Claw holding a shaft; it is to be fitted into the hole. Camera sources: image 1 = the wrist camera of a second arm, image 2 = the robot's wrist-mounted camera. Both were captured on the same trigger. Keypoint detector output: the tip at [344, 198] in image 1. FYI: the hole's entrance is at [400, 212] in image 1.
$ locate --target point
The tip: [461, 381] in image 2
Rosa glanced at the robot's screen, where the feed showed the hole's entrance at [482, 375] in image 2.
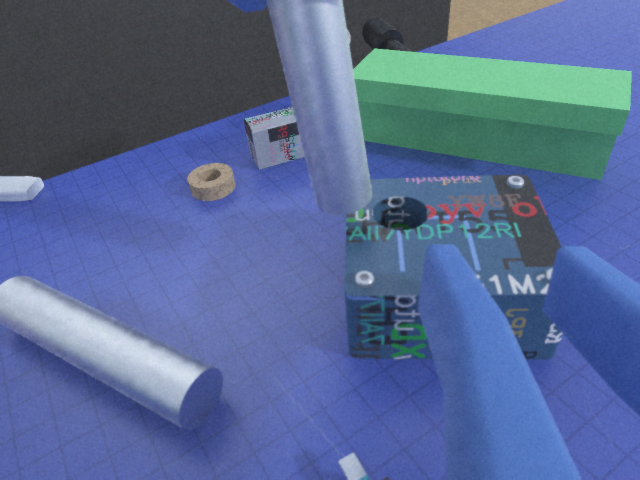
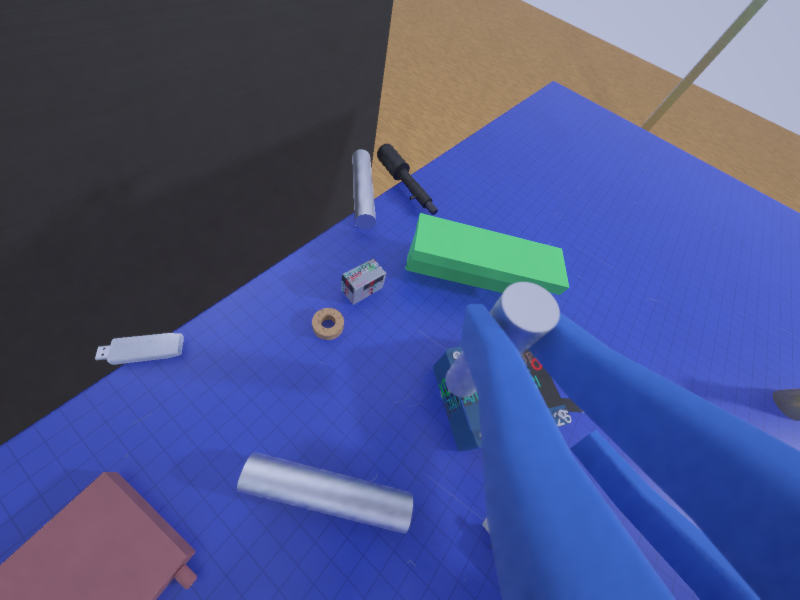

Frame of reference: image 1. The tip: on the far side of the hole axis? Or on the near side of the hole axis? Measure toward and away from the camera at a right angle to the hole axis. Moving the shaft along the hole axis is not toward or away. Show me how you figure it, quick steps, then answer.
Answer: Image 1: tip at [344, 198], hole at [400, 212]
Image 2: tip at [461, 381], hole at [482, 375]
Let g be the gap along the axis, d the offset away from image 1's camera, and s the offset to the right in image 1
s ≈ -17.5 mm
In image 1 it looks 4.1 mm out along the axis: 0.79 g + 0.61 d + 0.04 s = 4.1
In image 2 it looks -3.6 mm across the axis (down is positive): -0.94 d + 0.33 s = -3.6
Solving: g = 7.9 mm, d = -2.3 mm
Answer: near side
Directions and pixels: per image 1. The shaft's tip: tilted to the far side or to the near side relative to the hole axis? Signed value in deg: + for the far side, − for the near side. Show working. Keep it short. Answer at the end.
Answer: If it were straight, the shaft would be seen about 54° from end-on
It's seen about 56° from end-on
Its rear end leans 56 - 54 = 2° to the far side, so its tip points to the near side
Answer: -2
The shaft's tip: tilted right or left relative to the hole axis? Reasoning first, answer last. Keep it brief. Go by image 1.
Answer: Tip at [344, 198]
50 mm back along its center line: [310, 31]
If it were straight, that would be at [334, 30]
The difference has a component of 23.9 px left
At about 4.09 px/mm, that's 23.9 / 4.09 = 5.8 mm
Its rear end leans asin(5.8 / 50) = 7° that way, so its tip points right
Answer: right
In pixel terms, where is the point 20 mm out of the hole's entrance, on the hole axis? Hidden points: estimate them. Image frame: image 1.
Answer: [402, 158]
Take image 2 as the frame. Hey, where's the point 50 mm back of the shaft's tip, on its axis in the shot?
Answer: [493, 346]
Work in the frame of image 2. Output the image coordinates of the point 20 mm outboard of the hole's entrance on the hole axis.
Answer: [498, 364]
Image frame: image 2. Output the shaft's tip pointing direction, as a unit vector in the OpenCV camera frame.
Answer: [-0.06, 0.50, 0.86]
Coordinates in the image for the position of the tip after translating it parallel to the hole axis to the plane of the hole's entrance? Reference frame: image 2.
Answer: [456, 384]
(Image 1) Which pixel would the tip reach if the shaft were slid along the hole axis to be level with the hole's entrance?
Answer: [345, 218]
